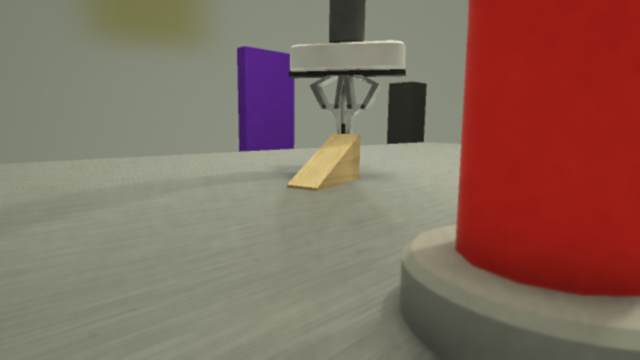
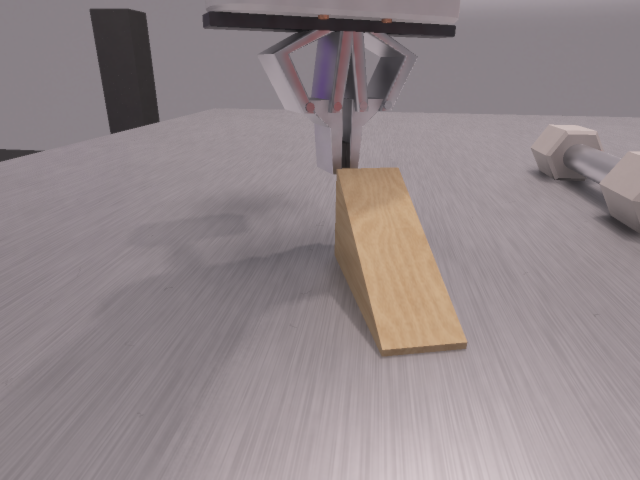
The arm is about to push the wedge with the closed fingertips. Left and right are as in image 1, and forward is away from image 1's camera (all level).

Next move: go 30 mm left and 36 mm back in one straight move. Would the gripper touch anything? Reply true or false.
true
